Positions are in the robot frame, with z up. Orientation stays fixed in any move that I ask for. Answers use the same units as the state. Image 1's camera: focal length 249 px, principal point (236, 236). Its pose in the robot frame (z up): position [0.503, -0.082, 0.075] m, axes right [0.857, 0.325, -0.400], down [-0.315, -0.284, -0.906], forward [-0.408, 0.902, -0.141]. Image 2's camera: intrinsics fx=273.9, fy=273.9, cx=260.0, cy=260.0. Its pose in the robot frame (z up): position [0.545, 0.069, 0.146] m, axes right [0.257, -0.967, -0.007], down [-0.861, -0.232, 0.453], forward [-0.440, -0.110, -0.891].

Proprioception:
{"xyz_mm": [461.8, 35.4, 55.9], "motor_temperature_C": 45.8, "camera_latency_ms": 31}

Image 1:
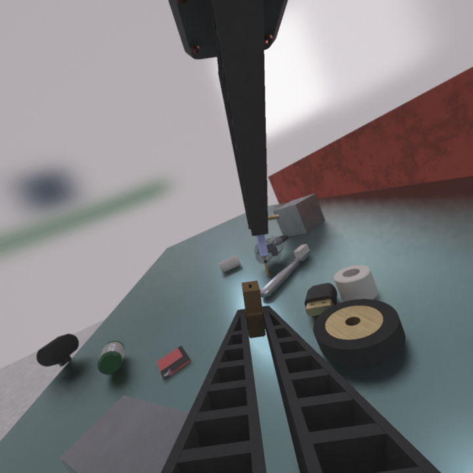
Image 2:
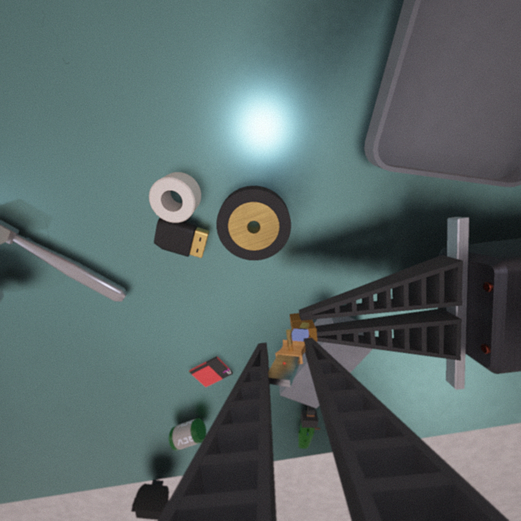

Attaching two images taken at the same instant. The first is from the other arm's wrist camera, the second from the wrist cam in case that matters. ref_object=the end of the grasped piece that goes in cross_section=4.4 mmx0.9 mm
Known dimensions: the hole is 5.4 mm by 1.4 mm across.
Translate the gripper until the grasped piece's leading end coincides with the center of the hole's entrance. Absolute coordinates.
[452.8, 32.1, 54.9]
